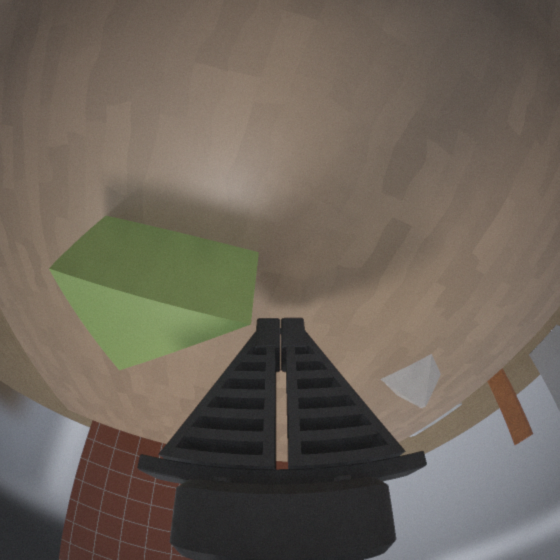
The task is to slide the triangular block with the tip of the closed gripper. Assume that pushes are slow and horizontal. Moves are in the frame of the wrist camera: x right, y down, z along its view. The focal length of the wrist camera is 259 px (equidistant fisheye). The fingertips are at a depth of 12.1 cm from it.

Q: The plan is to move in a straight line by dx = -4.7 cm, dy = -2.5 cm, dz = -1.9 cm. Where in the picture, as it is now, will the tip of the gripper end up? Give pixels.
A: (169, 280)

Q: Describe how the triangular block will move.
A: It slides, and turns counterclockwise by about 40° (seen from above).
